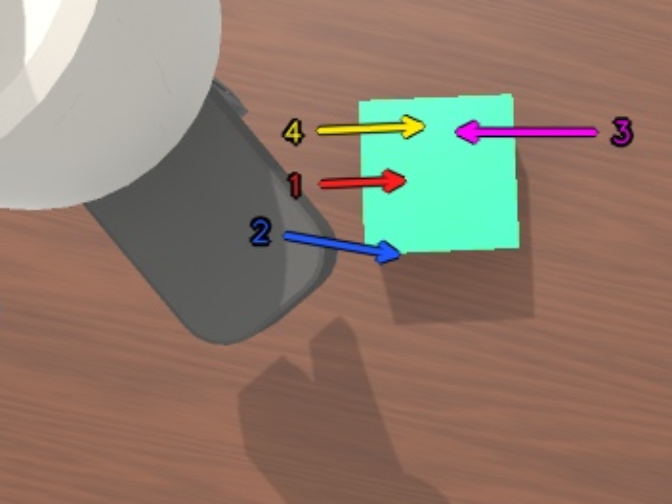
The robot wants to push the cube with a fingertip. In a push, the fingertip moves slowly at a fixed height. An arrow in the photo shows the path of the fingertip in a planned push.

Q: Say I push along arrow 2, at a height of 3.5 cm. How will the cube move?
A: It slides, and turns counterclockwise by about 20° (seen from above).
